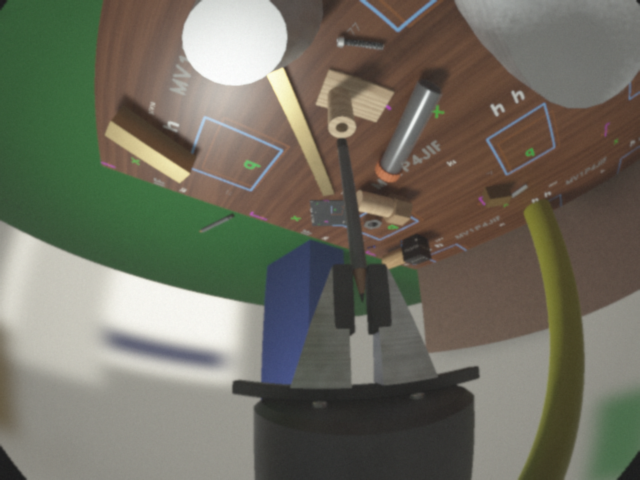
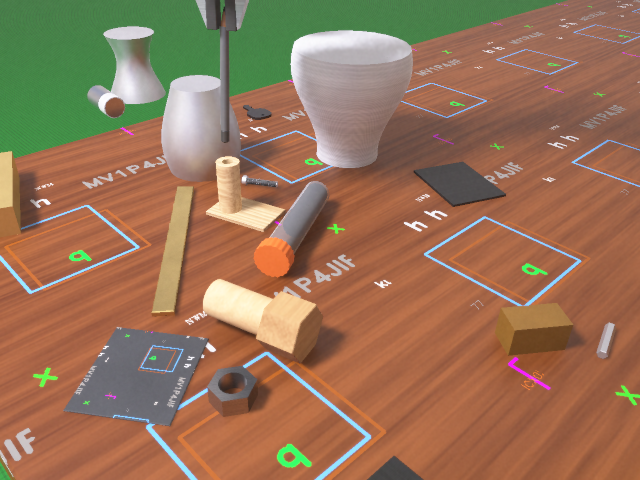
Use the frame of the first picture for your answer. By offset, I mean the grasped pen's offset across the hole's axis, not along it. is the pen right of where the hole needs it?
no
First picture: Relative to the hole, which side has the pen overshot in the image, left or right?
Left
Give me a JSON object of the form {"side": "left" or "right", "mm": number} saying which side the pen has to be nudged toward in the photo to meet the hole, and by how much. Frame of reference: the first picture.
{"side": "right", "mm": 1.1}
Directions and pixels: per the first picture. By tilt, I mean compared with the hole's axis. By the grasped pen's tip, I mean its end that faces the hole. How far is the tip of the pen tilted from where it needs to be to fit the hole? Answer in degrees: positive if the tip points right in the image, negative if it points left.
-2°
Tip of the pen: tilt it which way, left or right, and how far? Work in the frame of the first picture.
2° to the right
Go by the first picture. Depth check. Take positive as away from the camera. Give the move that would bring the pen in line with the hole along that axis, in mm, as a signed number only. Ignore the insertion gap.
+2.0
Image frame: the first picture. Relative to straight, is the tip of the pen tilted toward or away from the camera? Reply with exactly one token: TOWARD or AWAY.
AWAY
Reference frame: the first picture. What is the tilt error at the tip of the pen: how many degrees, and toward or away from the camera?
5° away from the camera
